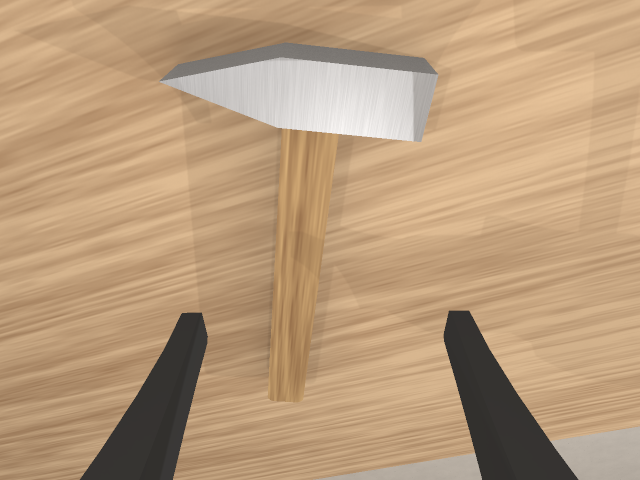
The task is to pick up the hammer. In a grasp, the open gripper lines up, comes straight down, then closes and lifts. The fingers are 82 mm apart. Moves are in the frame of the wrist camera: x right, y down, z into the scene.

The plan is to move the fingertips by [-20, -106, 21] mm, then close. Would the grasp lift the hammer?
No.

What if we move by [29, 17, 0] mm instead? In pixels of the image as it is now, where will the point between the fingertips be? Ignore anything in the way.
[409, 372]

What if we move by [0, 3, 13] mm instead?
[324, 325]

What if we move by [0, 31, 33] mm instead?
[324, 381]

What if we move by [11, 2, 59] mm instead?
[346, 303]

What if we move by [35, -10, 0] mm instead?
[428, 295]

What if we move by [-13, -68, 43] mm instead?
[293, 149]

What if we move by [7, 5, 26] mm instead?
[342, 323]

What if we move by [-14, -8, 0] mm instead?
[284, 298]
